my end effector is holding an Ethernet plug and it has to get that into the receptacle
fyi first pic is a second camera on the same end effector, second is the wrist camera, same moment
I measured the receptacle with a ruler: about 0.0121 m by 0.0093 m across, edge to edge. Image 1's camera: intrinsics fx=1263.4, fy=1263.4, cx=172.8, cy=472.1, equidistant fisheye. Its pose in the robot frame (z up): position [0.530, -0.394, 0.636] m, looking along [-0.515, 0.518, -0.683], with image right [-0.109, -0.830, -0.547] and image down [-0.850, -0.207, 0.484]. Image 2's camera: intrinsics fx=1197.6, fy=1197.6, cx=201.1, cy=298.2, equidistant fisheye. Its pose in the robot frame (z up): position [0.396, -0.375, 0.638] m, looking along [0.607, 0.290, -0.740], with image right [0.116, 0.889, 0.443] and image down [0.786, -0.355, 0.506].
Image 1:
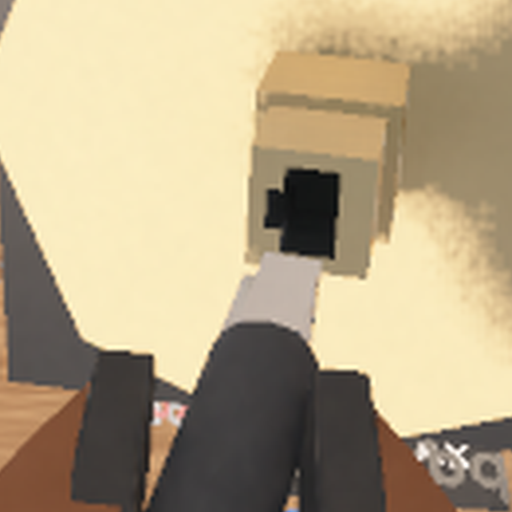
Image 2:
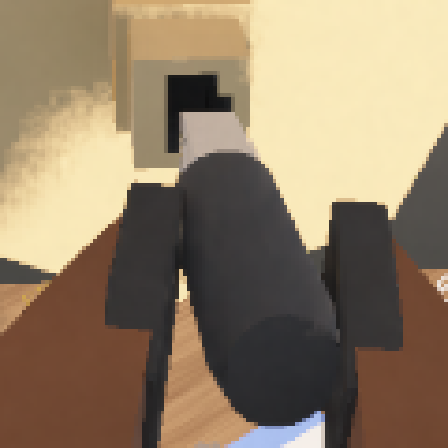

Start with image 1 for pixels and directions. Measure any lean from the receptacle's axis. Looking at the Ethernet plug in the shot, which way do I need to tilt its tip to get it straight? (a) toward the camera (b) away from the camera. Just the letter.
b

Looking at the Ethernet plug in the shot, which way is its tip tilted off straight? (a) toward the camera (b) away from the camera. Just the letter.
a

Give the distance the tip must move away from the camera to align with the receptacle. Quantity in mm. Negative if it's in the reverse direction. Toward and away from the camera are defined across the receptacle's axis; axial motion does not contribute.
-2.7
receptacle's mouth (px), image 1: [309, 213]
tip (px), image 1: [289, 298]
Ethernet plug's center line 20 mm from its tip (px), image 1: [254, 400]
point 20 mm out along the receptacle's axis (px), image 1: [288, 283]
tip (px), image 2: [205, 156]
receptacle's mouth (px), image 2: [191, 114]
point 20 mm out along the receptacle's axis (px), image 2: [207, 182]
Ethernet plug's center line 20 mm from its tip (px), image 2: [230, 225]
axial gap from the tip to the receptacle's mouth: 18.3 mm
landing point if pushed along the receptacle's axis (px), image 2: [191, 95]
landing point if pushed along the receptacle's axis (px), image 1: [309, 233]

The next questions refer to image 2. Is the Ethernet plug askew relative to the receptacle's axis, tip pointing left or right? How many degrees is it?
left, 3°

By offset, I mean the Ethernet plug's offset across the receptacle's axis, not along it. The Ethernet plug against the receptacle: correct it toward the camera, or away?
away

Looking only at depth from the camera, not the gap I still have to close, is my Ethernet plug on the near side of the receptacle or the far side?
It's on the near side.
